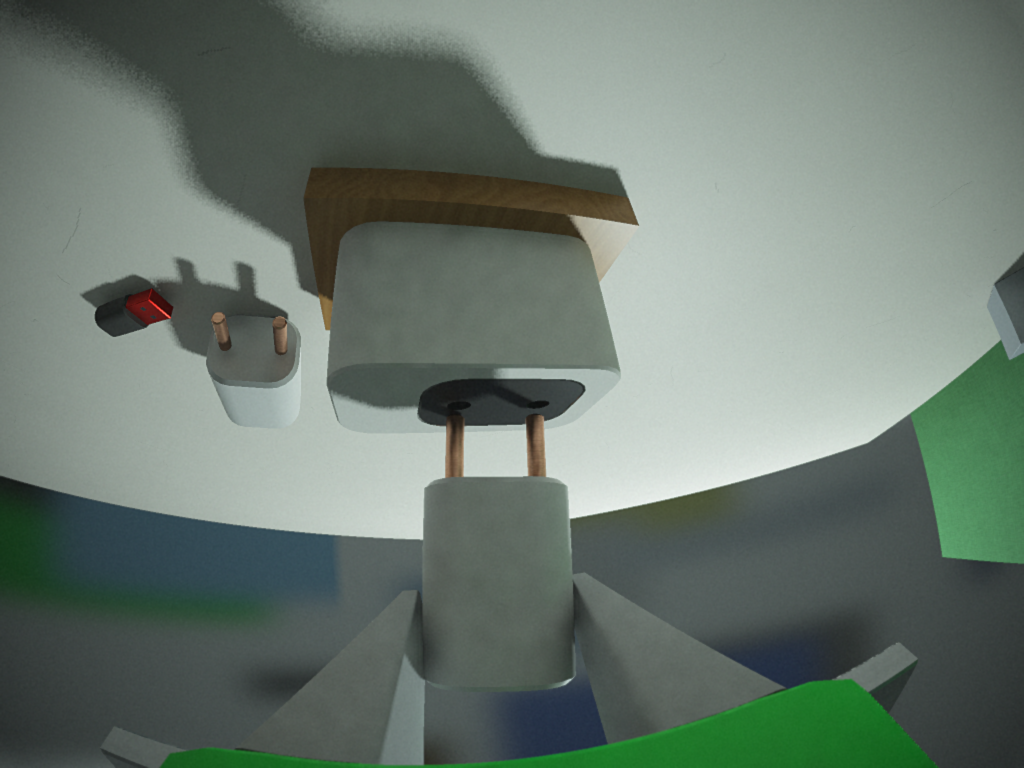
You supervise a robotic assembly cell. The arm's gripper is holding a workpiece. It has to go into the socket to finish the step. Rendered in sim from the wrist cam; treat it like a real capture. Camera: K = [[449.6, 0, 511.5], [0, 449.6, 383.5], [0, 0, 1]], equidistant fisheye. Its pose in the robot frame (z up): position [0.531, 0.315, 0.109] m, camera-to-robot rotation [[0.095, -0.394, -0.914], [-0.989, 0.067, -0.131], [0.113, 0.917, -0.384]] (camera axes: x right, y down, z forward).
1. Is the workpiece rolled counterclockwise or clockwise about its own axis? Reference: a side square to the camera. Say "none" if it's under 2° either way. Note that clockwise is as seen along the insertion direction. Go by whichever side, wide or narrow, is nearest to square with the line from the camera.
none

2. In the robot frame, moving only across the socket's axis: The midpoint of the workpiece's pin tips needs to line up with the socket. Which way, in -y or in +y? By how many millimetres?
1 mm -y

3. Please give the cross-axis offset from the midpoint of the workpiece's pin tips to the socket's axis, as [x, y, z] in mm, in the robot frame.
[4.2, -0.9, 0.0]

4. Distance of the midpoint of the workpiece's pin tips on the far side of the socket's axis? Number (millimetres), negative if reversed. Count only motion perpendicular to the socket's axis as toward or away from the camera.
4

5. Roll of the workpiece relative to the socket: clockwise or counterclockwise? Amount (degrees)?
12° counterclockwise

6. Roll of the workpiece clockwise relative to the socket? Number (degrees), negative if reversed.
-12

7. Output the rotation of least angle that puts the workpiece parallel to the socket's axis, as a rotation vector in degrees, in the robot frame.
[5, -1, 0]

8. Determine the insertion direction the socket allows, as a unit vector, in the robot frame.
[0.00, 0.00, -1.00]

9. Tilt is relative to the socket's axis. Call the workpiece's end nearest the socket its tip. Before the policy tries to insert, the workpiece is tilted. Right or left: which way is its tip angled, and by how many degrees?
Right, 5 degrees

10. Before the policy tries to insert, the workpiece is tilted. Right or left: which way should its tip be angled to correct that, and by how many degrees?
Left, 5 degrees

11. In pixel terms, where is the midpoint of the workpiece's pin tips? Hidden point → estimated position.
(495, 416)

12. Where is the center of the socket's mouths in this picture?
(499, 405)

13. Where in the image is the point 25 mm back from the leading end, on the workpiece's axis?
(496, 520)

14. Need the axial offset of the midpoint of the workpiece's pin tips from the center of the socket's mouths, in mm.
1

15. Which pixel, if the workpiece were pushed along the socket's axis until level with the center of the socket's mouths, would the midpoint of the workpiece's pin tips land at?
(494, 411)

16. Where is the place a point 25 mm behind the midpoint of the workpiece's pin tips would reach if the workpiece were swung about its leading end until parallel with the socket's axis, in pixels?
(506, 520)
